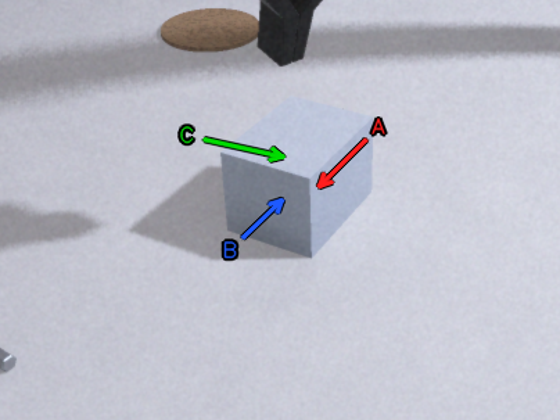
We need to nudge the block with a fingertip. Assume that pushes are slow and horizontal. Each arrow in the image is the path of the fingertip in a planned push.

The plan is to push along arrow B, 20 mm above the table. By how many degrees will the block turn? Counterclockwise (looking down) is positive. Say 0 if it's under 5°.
0
